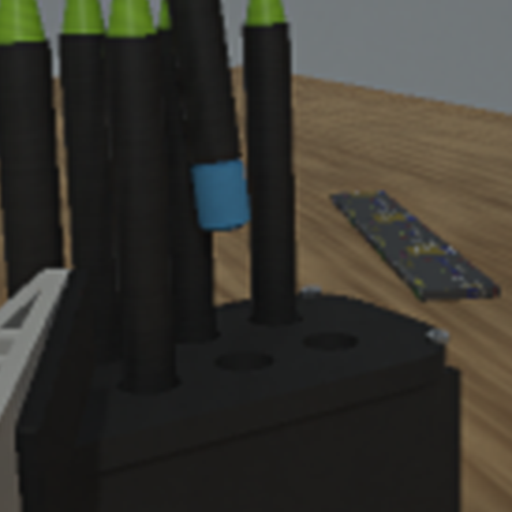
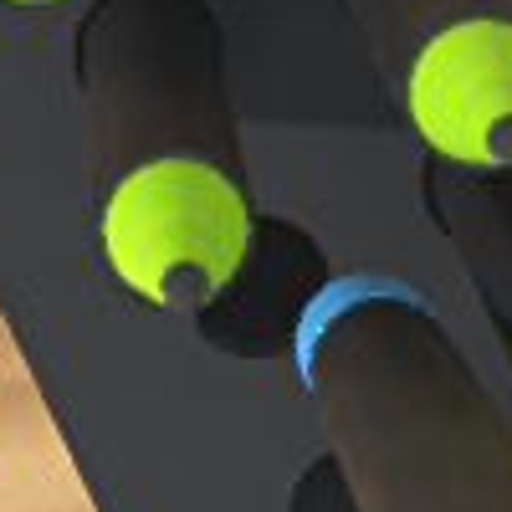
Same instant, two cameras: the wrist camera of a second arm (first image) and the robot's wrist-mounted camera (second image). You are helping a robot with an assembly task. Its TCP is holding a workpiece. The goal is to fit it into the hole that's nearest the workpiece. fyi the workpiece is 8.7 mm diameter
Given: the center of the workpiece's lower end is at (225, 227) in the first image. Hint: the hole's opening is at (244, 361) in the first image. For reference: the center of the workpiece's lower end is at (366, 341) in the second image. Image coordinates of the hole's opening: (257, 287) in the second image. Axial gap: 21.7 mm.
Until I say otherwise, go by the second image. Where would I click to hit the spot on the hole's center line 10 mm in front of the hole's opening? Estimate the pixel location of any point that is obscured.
(265, 322)
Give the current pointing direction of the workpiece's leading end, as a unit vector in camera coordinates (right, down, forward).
[0.01, -0.14, 0.99]
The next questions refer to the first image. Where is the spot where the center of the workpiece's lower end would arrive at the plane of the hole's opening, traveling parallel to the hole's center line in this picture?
(230, 351)
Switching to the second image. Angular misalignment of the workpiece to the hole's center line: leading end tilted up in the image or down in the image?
Down
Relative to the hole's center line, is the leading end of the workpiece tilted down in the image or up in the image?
Down
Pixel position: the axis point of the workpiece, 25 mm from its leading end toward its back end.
(401, 406)
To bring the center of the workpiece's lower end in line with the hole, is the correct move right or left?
Left
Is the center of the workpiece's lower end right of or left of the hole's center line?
Right
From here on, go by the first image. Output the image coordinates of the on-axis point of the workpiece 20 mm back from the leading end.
(209, 109)
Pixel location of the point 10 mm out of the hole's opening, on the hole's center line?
(242, 303)
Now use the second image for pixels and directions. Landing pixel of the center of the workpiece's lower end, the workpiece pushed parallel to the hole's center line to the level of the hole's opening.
(339, 263)
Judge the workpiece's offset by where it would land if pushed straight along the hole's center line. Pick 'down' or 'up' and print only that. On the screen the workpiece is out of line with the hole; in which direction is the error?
up
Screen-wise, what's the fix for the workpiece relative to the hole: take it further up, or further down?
Take it further down on the screen.
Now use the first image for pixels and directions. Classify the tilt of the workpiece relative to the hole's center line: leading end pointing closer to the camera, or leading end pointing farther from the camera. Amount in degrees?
1 degree farther
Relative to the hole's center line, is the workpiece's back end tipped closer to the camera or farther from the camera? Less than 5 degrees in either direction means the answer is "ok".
ok
